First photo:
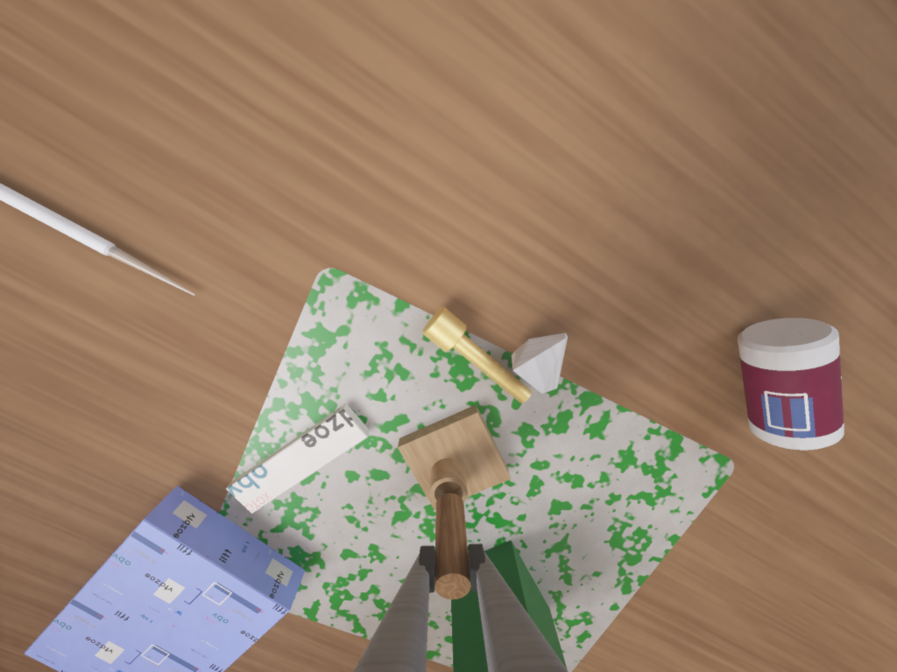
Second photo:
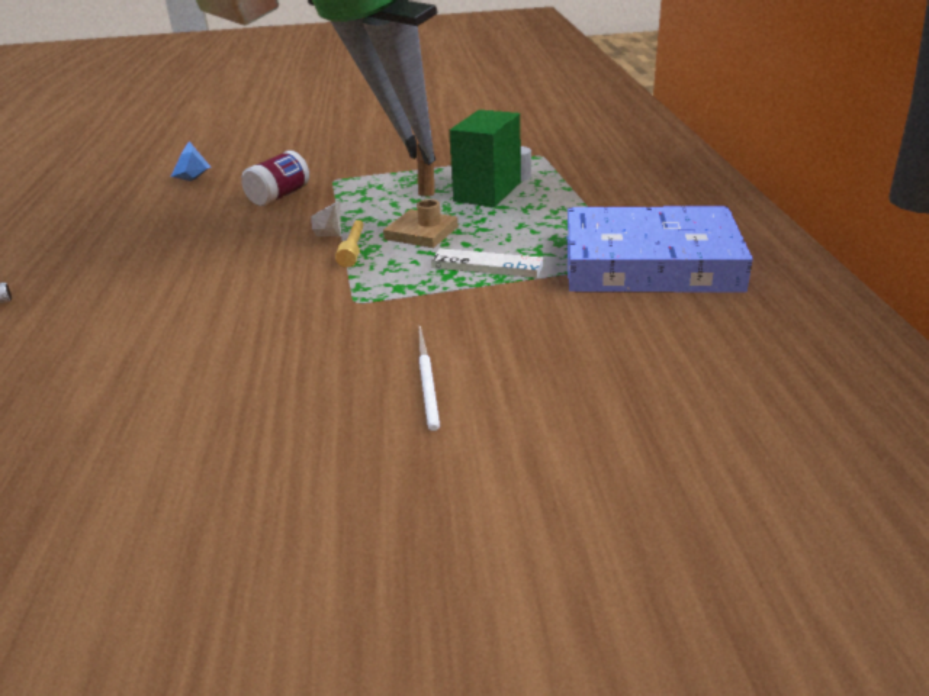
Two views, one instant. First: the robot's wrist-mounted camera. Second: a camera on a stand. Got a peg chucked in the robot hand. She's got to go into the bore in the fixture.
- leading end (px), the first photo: (449, 504)
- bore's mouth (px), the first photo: (448, 493)
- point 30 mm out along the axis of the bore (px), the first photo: (450, 541)
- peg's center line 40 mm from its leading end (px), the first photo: (452, 583)
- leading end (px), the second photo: (426, 193)
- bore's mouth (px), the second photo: (428, 203)
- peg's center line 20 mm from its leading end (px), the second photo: (425, 169)
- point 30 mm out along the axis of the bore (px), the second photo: (425, 168)
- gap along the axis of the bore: 8.7 mm
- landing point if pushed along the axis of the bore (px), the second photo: (427, 203)
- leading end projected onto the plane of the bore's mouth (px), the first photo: (449, 492)
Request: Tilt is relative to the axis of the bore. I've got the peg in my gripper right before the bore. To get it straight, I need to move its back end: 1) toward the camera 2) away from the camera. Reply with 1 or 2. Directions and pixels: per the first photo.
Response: 1
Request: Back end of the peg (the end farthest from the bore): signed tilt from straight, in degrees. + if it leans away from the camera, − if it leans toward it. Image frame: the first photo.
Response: 3°
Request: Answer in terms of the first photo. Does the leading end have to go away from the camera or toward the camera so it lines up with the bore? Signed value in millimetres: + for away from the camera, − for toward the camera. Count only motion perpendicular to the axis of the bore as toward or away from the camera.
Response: 0.8
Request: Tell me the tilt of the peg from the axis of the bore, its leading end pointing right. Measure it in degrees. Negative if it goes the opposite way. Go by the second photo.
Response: -3
